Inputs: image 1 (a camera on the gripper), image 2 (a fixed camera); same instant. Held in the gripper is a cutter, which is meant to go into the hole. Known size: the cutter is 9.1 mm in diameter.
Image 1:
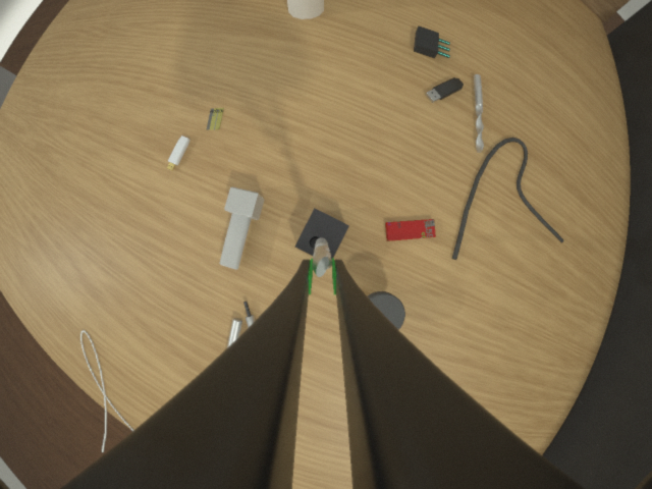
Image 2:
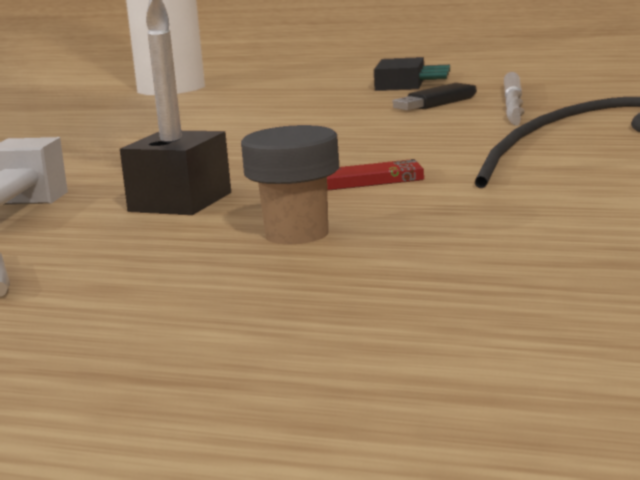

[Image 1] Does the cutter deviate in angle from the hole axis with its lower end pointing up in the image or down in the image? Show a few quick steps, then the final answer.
Lower end at x=321, y=243
50 mm back along its center line: x=321, y=251
If it were straight, that would be at x=321, y=241
The difference has a component of 10.1 px down in the image
At about 1.69 px/mm, that's 10.1 / 1.69 = 6.0 mm
Its tail end leans asin(6.0 / 50) = 7° that way, so its lower end points up in the image
Answer: Up

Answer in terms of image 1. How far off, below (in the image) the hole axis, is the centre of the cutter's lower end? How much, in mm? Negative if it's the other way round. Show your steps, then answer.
Lower end at x=321, y=243, hole at x=315, y=242
Gap along the axis ≈ 1.5 mm
Pushed straight in, it lands at x=321, y=243
Its miss has a component of 1.2 px down in the image
Scale that way ≈ 1.28 px/mm
Offset = 1.2 / 1.28 = 0.9 mm
Answer: 0.9
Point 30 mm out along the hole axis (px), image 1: x=314, y=240
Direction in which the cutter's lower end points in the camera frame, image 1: [-0.01, -0.08, 1.00]
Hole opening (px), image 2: x=160, y=143
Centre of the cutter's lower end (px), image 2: x=171, y=139
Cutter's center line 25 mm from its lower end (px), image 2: x=164, y=80
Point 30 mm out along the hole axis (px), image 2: x=151, y=71
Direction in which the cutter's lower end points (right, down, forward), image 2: [0.06, 0.91, 0.41]
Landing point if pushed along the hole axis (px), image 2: x=171, y=142
